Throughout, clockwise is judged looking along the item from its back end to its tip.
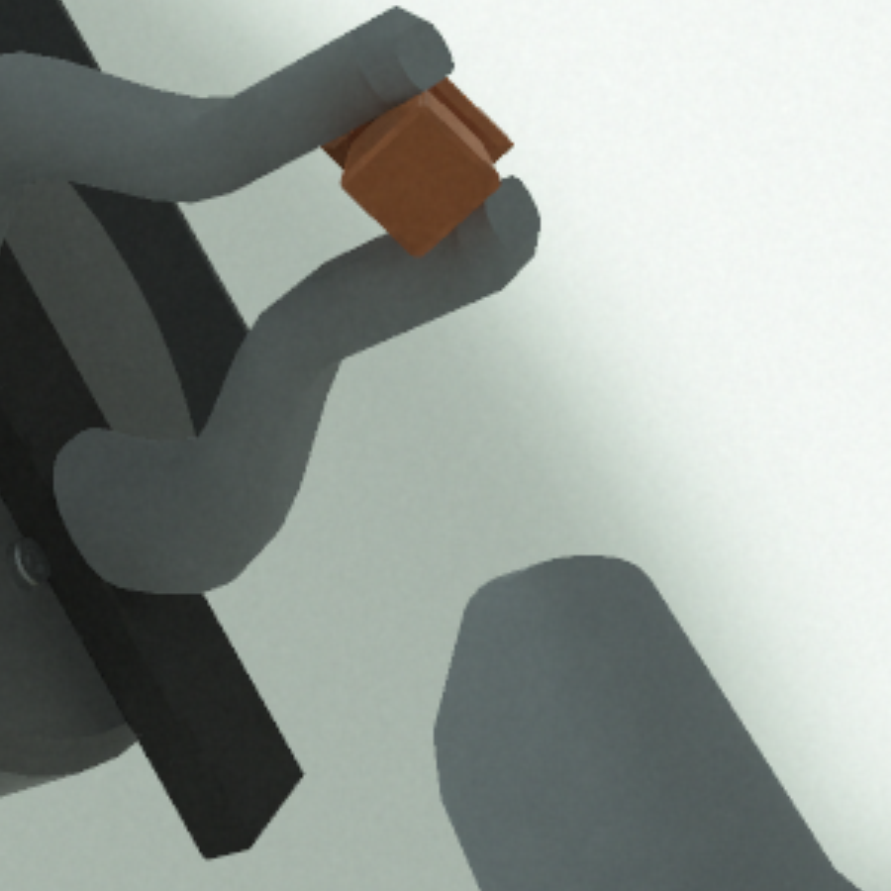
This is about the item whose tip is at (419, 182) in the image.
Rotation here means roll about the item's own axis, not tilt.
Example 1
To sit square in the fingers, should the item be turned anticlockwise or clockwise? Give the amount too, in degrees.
Anticlockwise, 15.9°
